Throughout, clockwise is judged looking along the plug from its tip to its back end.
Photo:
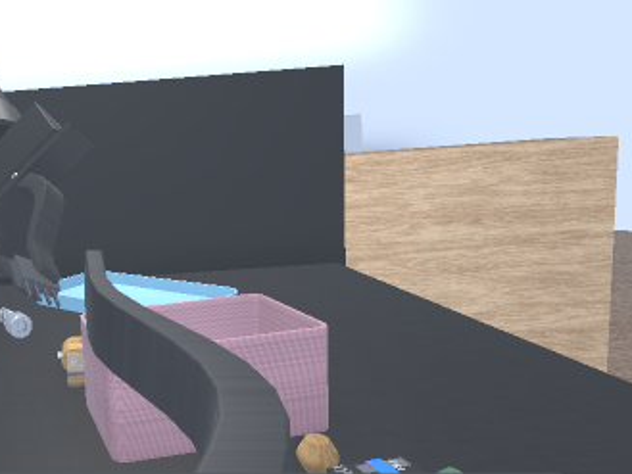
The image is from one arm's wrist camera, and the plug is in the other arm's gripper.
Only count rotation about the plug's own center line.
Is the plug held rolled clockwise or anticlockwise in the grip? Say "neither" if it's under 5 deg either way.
Anticlockwise
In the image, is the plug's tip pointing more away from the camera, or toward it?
Toward
